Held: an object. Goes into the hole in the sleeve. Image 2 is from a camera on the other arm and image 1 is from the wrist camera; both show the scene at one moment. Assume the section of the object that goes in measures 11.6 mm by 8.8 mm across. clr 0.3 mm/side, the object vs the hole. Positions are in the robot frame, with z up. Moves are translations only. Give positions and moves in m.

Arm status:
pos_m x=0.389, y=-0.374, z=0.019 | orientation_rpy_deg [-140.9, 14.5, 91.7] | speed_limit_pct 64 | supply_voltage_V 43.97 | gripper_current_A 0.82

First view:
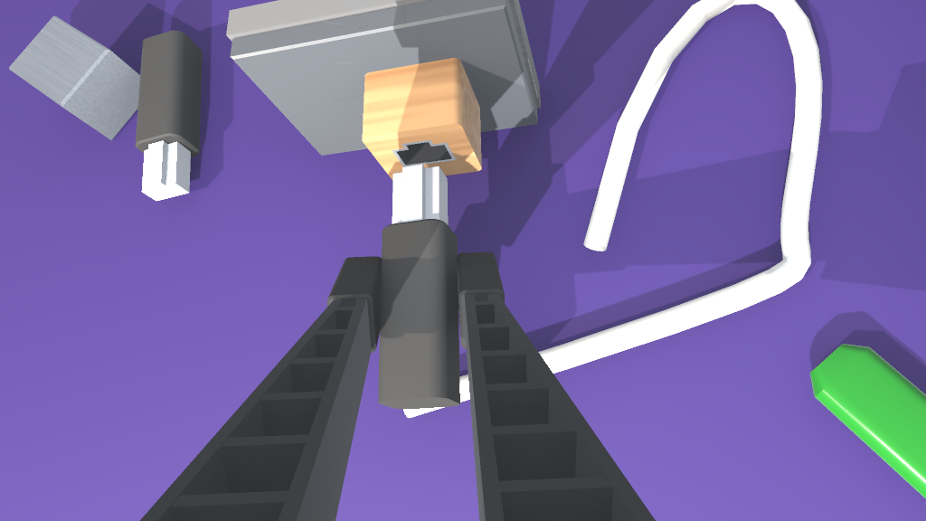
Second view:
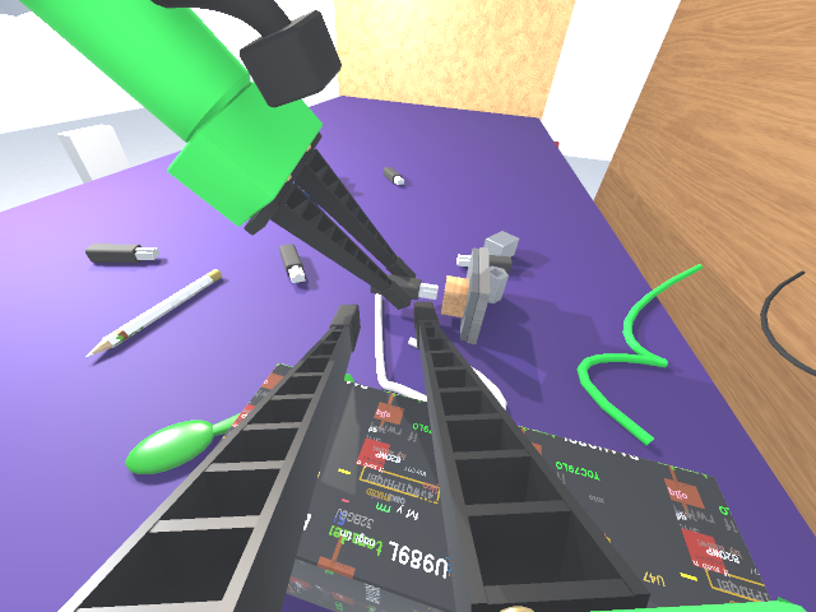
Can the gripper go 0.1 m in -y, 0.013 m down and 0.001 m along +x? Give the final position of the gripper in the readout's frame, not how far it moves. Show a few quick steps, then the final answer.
Now at x=0.389, y=-0.374, z=0.019
Move by x=0.001, y=-0.100, z=-0.013
x: 0.389 + 0.001 = 0.390
y: -0.374 - 0.100 = -0.474
z: 0.019 - 0.013 = 0.006
Answer: x=0.390, y=-0.474, z=0.006
